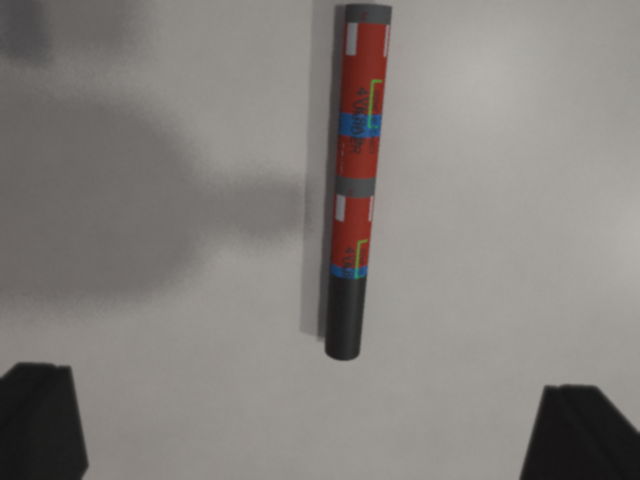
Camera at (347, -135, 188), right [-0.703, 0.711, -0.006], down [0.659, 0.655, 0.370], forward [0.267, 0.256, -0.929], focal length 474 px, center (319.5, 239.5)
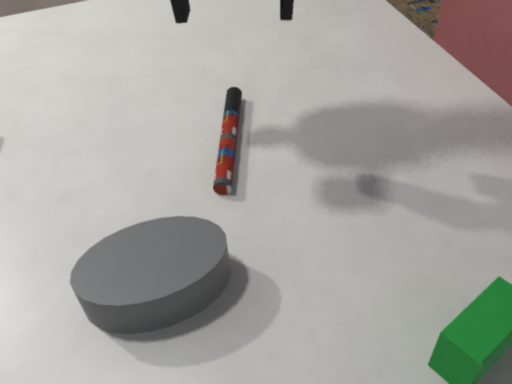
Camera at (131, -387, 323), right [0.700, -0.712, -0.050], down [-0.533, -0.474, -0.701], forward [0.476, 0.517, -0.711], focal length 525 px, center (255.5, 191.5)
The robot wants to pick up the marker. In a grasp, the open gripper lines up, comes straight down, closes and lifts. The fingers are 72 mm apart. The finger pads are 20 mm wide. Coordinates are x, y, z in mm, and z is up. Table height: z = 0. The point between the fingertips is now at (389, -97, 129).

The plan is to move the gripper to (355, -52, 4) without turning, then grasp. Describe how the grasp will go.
A finger hits the marker on the way in.
